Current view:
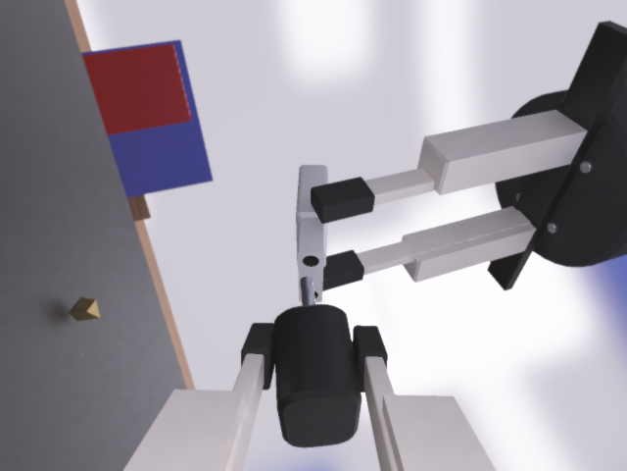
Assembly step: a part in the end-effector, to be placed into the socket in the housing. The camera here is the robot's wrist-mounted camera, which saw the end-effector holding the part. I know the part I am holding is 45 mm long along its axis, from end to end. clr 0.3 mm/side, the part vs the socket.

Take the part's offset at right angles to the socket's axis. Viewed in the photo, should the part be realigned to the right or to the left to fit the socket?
Right
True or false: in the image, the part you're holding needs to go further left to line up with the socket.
False
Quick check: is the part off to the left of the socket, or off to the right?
It's off to the left.
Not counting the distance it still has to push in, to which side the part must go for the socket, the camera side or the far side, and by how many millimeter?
To the camera side, 3 mm.
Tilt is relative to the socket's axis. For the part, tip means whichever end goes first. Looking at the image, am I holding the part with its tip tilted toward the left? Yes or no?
Yes
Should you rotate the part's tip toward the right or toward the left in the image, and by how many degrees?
Toward the right, 6.6°
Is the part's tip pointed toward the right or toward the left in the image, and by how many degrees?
Toward the left, 6.6°
